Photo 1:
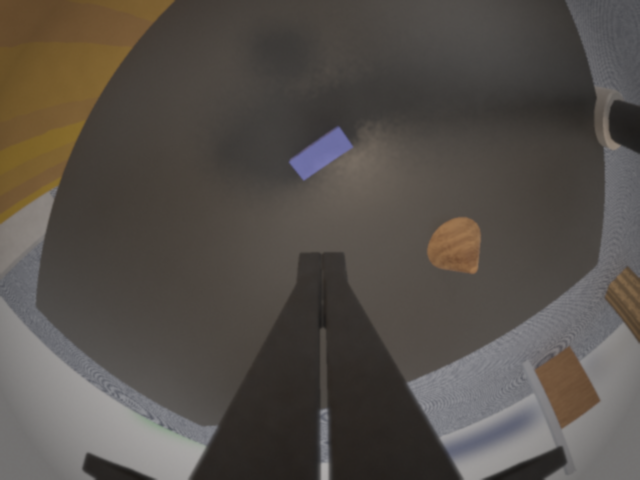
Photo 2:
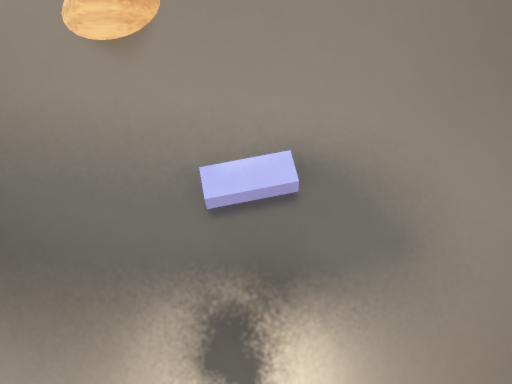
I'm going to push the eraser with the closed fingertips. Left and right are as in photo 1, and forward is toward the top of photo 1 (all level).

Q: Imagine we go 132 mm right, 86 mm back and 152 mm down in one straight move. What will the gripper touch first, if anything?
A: The wooden cone
